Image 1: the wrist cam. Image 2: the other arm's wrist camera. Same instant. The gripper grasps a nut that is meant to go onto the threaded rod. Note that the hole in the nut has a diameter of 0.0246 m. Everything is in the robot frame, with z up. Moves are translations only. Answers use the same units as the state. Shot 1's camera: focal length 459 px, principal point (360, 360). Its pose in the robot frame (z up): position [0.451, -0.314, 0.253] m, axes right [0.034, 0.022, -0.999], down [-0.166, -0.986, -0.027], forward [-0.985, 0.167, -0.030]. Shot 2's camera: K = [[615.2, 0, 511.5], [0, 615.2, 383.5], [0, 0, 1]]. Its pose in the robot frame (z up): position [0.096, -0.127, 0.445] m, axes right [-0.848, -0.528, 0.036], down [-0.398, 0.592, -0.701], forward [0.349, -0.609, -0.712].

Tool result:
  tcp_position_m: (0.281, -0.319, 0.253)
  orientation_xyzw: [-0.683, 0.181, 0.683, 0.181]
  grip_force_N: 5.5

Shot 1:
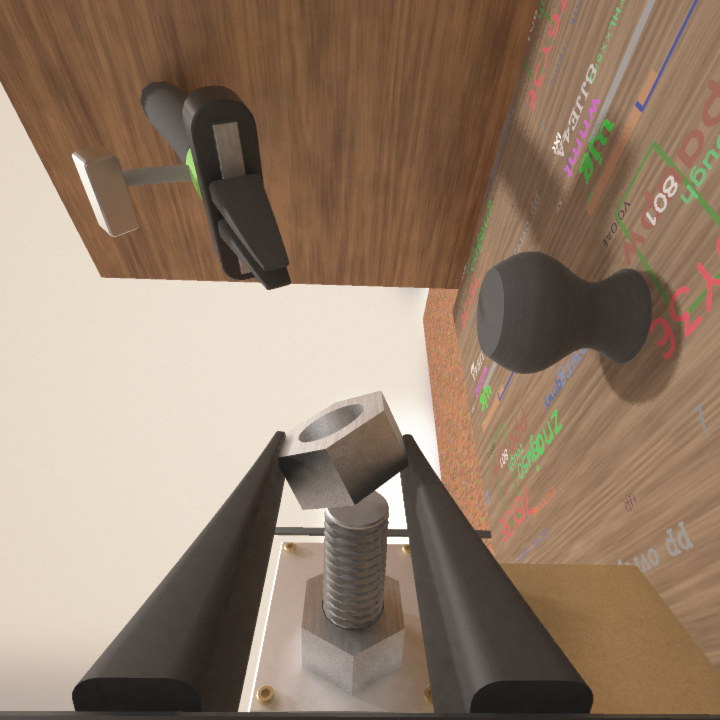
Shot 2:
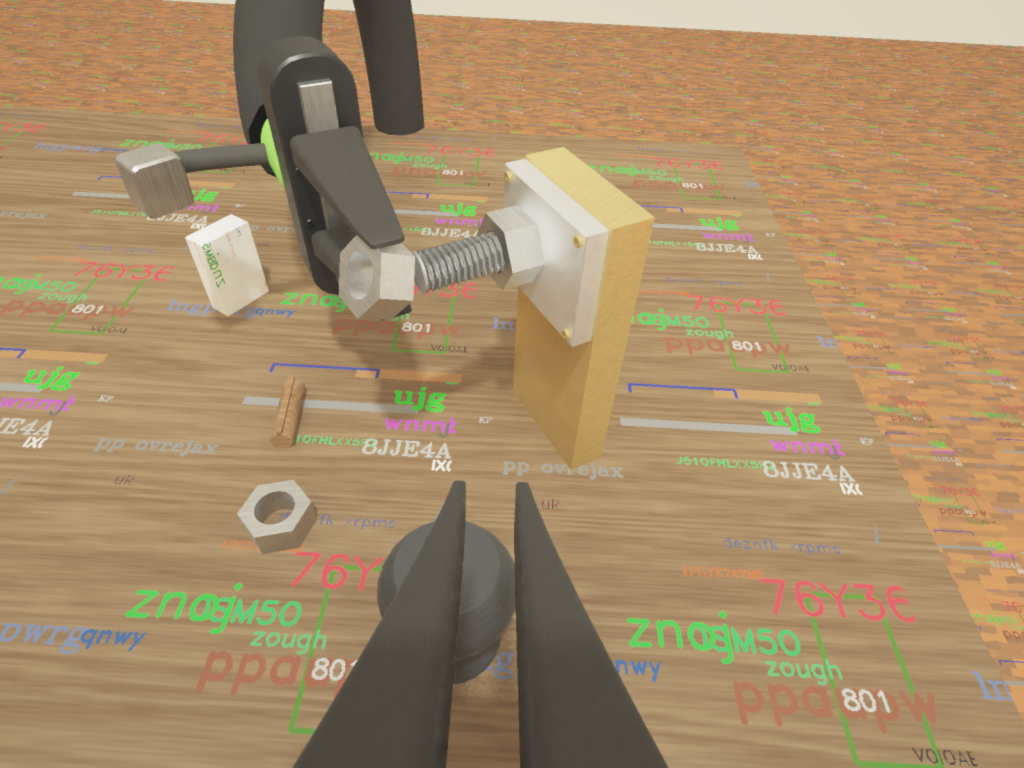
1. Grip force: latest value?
5.5 N
